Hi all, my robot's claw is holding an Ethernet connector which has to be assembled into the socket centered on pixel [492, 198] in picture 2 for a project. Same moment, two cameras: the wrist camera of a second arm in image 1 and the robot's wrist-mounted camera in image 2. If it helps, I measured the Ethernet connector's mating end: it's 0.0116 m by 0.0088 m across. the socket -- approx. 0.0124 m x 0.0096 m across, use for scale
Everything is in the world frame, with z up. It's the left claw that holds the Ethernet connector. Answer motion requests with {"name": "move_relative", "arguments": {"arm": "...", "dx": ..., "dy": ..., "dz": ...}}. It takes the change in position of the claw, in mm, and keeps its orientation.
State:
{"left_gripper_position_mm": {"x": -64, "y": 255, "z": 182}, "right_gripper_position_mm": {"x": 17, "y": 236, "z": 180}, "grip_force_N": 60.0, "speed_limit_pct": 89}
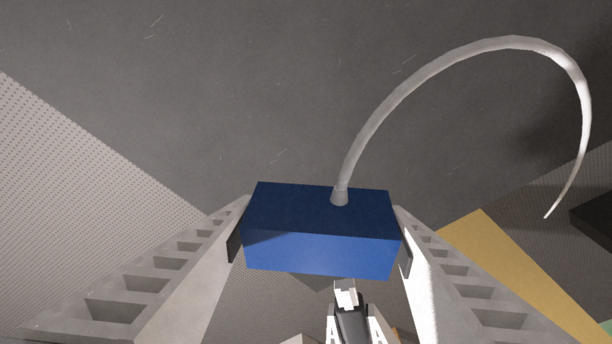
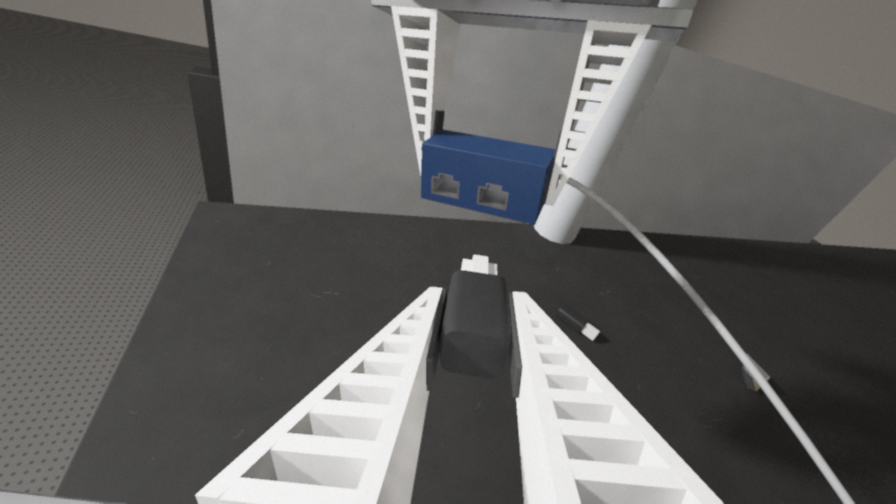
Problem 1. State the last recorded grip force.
60.0 N

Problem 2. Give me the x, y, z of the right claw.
{"x": 17, "y": 236, "z": 180}
